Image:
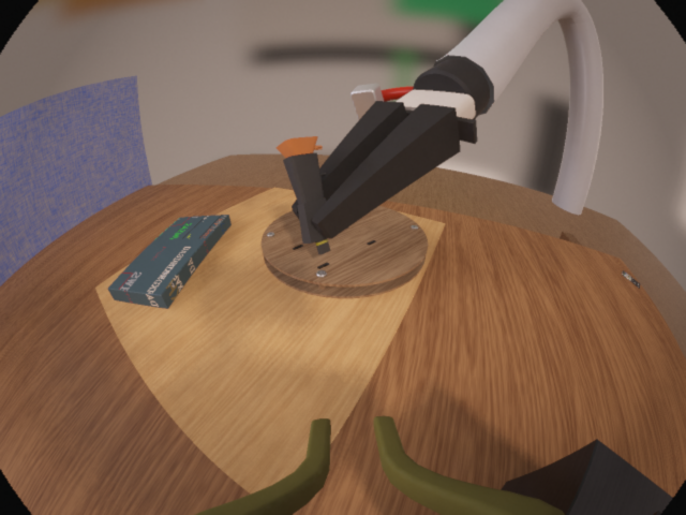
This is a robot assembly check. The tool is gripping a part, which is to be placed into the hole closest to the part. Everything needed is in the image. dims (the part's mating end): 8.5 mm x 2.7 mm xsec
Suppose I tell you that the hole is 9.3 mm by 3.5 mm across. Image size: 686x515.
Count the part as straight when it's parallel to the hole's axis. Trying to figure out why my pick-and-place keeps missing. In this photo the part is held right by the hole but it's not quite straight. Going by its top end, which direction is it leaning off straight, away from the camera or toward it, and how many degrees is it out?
Away from the camera, 20°
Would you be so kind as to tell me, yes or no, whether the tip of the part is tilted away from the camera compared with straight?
No
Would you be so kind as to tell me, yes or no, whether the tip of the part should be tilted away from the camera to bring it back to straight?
Yes
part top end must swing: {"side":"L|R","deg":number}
{"side":"R","deg":12}
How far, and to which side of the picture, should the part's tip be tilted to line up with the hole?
12° to the left
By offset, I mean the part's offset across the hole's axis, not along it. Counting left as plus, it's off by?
-1 mm
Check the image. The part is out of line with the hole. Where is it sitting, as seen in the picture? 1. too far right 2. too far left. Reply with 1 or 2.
1
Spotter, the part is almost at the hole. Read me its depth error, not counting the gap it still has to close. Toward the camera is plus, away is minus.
+4 mm
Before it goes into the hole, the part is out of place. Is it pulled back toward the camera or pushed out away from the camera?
Pulled back
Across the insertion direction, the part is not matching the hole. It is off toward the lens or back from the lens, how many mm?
Toward the lens, 4 mm.
